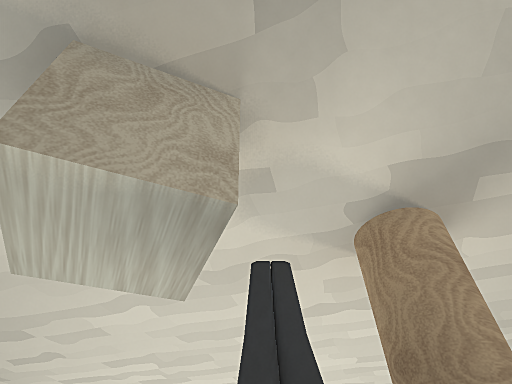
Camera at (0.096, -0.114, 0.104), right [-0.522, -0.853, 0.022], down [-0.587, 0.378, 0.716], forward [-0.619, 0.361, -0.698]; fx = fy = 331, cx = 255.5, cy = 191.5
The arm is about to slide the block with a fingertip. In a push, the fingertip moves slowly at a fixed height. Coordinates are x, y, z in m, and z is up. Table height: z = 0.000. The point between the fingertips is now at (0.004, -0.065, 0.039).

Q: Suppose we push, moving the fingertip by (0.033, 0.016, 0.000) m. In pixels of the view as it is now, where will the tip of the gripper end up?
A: (175, 231)

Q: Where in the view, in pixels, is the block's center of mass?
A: (133, 180)

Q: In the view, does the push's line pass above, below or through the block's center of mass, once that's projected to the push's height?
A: Through it

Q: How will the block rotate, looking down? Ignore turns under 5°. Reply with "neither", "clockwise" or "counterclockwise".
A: neither
